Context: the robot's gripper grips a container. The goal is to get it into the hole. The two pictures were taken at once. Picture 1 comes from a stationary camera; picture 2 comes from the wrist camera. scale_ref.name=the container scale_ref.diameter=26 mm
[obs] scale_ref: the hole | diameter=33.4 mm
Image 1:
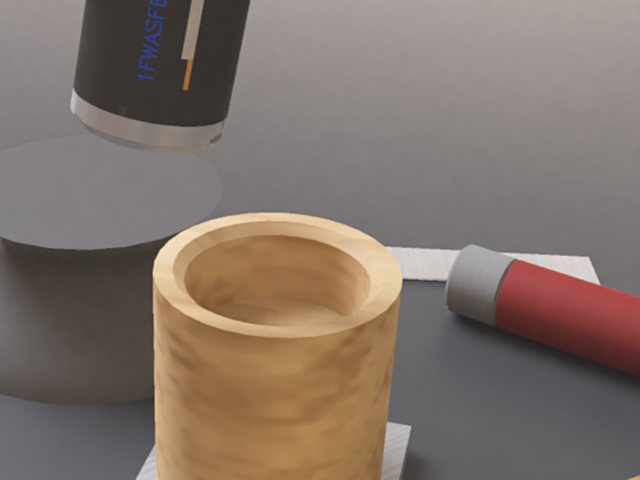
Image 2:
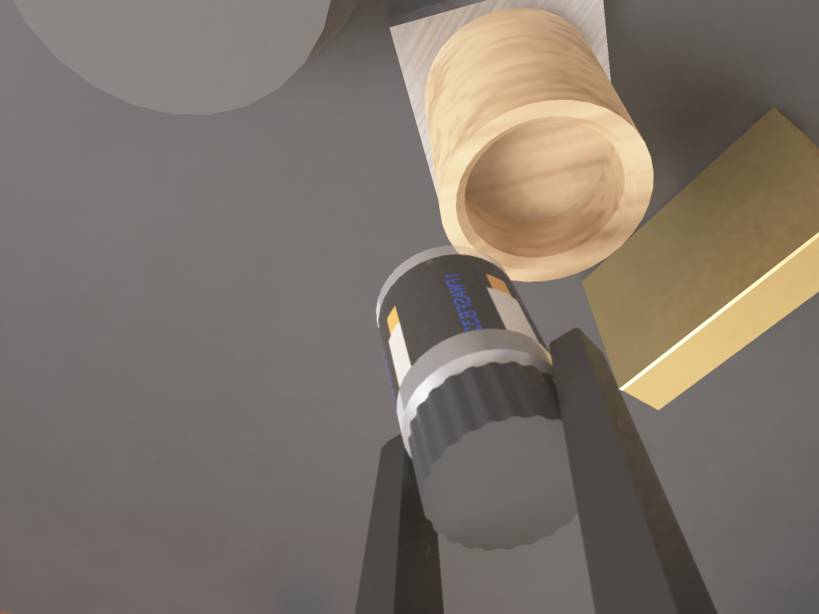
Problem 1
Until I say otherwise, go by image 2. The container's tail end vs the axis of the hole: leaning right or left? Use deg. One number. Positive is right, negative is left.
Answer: 8

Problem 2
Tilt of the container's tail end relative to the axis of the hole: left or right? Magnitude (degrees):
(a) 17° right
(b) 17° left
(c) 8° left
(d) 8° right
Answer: d

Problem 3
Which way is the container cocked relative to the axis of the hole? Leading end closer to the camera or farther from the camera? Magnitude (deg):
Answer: Farther, 8°

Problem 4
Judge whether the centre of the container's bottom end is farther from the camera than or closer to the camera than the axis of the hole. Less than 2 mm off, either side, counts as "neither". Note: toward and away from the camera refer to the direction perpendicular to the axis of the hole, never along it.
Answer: neither

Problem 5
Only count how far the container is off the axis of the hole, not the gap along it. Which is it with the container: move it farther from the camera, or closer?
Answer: Move it closer to the camera, 0.9 mm.
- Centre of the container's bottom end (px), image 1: [146, 129]
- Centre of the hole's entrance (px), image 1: [278, 269]
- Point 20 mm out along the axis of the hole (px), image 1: [283, 167]
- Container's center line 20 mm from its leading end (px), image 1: [166, 15]
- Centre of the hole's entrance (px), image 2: [546, 198]
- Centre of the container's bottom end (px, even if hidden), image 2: [443, 302]
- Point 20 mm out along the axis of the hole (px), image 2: [565, 257]
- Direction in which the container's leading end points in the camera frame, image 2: [-0.15, -0.52, 0.84]
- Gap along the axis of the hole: 23.7 mm
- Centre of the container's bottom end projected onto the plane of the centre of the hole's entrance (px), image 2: [434, 229]
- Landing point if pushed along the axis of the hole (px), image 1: [148, 251]

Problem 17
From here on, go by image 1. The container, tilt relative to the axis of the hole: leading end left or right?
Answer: Left

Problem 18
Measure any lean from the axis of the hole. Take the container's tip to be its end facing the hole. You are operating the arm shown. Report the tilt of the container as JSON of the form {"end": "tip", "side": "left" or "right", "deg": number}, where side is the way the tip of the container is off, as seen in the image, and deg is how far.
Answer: {"end": "tip", "side": "left", "deg": 10}
